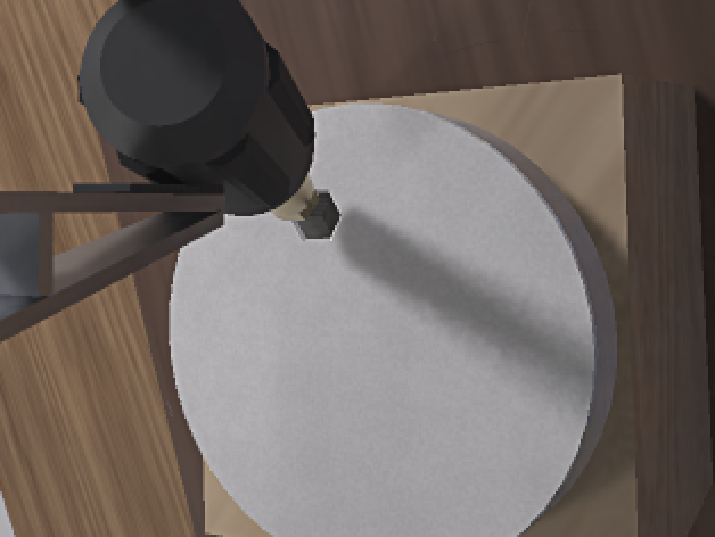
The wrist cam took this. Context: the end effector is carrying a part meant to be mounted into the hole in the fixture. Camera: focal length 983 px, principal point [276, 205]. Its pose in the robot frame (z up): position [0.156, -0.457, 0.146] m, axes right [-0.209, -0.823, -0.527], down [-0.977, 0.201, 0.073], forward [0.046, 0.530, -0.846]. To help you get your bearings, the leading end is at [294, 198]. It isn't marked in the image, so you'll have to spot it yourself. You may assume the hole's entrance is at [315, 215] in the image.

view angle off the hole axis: 29.8°
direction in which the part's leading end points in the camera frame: [0.16, 0.14, 0.98]
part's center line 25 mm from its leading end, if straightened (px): [208, 198]
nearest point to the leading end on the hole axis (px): [293, 216]
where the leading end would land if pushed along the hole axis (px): [316, 198]

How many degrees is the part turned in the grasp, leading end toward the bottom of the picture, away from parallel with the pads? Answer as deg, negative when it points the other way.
8.1

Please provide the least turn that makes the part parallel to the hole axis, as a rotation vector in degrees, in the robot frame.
[-24, -4, 2]

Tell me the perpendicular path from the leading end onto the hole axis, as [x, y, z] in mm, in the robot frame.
[-3.0, 0.8, 0.2]

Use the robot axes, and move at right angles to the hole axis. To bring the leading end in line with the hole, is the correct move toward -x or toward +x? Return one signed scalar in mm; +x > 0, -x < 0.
-3.0

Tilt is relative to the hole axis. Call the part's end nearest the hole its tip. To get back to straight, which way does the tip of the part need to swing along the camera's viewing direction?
Toward the camera

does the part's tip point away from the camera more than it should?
yes

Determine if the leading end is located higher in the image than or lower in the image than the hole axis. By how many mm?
higher, 3.1 mm

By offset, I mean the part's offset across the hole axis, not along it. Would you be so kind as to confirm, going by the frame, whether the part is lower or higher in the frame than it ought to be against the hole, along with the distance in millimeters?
Higher, 3.1 mm
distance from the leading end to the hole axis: 3.1 mm
